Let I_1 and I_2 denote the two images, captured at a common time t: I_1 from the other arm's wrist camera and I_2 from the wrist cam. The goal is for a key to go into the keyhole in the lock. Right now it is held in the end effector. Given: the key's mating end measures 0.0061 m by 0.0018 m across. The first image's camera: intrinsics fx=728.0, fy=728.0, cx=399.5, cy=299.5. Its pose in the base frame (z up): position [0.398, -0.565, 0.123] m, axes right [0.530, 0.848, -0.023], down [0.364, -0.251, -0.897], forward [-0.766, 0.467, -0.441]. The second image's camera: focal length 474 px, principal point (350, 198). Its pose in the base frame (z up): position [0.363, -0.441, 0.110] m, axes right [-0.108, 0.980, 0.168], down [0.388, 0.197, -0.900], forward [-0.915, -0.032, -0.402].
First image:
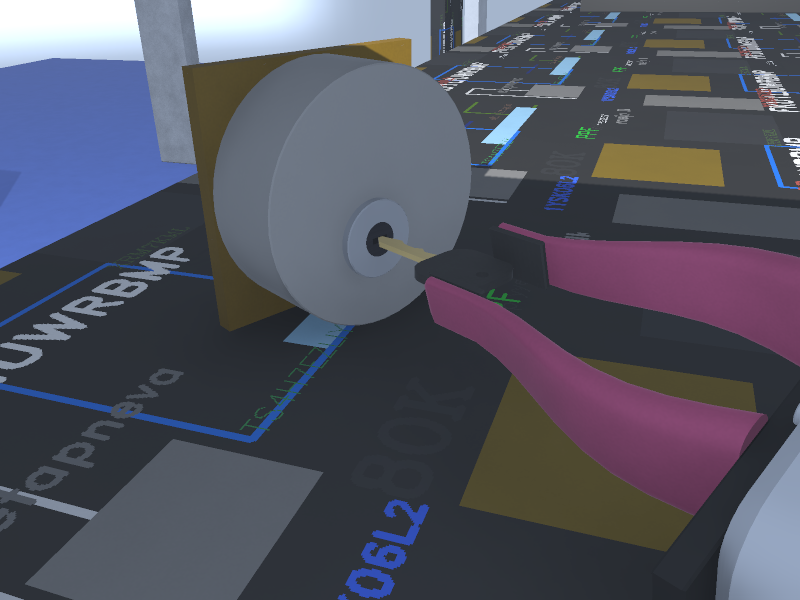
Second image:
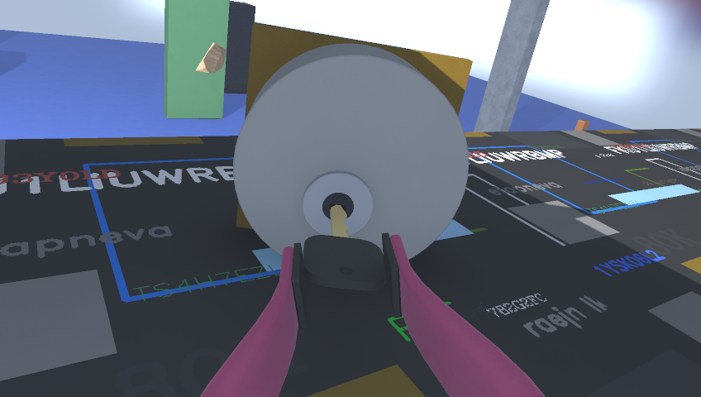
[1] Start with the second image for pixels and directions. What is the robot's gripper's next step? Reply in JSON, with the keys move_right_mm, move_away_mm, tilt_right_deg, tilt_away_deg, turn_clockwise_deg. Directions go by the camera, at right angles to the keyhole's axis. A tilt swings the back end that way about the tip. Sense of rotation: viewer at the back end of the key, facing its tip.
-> {"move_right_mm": 0.0, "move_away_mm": 0.0, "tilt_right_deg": 0, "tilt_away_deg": 0, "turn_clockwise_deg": 0}
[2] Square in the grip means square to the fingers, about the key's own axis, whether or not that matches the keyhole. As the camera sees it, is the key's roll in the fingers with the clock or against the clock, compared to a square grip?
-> with the clock
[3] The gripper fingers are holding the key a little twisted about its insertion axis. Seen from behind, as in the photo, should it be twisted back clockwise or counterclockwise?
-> Counterclockwise
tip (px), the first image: (380, 239)
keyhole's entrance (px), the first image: (379, 239)
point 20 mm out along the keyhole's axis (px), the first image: (420, 255)
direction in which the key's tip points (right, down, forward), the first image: [-0.67, -0.31, 0.67]
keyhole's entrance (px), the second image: (338, 207)
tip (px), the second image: (338, 207)
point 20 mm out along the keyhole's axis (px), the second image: (340, 232)
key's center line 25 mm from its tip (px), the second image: (341, 239)
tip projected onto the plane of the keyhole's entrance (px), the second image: (338, 207)
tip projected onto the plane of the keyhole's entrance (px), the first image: (379, 239)
